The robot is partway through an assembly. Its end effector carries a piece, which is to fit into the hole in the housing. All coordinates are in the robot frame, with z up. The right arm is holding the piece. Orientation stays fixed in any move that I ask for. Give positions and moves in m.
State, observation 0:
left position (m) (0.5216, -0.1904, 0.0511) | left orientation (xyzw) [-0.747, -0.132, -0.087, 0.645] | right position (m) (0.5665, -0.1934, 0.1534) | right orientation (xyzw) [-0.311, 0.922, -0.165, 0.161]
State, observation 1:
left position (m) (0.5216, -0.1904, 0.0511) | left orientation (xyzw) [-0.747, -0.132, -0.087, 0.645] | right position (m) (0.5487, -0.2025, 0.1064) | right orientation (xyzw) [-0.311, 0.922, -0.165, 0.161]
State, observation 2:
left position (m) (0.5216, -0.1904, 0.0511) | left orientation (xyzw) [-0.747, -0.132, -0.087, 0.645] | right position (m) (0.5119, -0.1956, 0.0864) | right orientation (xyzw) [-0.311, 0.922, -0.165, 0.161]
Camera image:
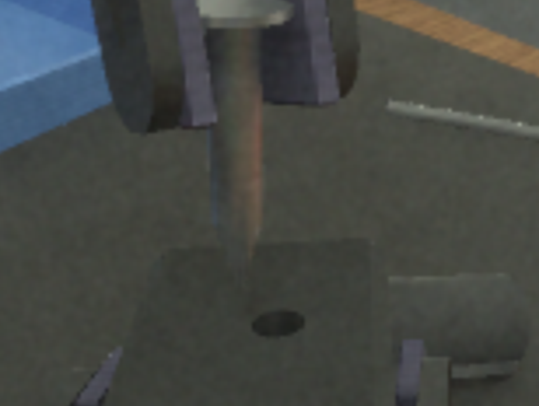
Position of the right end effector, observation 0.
(0.5665, -0.1934, 0.1534)

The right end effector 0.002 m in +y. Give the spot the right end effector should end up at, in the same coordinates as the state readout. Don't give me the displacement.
(0.5119, -0.1936, 0.0864)
